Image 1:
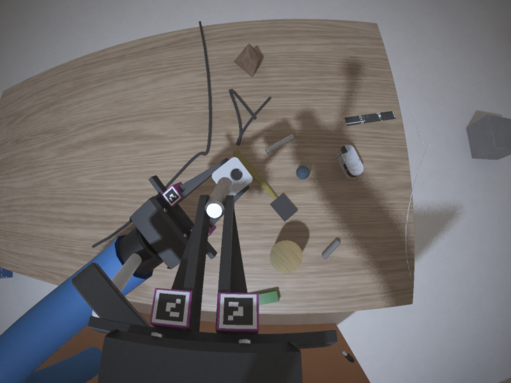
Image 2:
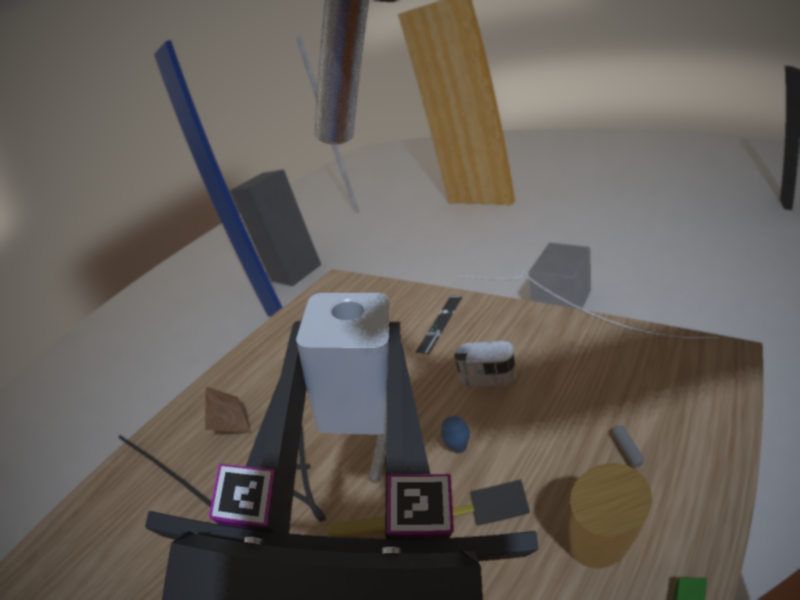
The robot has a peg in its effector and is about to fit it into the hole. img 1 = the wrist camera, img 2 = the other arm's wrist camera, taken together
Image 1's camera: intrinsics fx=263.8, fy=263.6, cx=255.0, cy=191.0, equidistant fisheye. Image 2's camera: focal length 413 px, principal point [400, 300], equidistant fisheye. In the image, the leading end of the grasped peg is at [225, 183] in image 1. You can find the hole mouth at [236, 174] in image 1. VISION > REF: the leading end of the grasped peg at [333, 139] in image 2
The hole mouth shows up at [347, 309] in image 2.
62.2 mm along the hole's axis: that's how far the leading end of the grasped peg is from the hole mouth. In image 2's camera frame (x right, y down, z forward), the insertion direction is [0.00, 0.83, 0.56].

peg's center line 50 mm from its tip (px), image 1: [216, 205]
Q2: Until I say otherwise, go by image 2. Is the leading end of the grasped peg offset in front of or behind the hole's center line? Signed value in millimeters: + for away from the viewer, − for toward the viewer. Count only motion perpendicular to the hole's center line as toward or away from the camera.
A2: -9.1
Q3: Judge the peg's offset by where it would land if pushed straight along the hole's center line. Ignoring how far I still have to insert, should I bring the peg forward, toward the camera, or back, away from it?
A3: I should bring it back.
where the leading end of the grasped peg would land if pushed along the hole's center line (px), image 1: [229, 180]
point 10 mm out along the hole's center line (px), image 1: [236, 174]
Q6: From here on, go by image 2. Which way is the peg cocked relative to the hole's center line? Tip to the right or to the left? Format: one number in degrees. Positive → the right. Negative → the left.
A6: -7
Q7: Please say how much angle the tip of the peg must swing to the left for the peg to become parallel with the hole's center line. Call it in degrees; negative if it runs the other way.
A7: -7
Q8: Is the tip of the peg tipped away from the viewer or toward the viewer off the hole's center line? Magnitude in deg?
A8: away, 10°
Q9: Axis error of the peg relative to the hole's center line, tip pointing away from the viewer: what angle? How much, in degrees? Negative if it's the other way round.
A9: 10
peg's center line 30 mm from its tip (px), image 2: [343, 29]
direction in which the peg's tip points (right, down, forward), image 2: [-0.14, 0.73, 0.67]
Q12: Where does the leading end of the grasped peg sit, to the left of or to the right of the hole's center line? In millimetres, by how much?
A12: left, 0.5 mm
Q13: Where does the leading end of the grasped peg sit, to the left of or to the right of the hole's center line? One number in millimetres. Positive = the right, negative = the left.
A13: -0.5
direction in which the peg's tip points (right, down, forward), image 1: [-0.01, -0.27, 0.96]
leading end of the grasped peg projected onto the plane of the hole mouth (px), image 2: [347, 324]
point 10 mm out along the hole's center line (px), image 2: [345, 285]
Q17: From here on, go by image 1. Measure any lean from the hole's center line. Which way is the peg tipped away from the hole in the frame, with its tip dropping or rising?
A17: rising
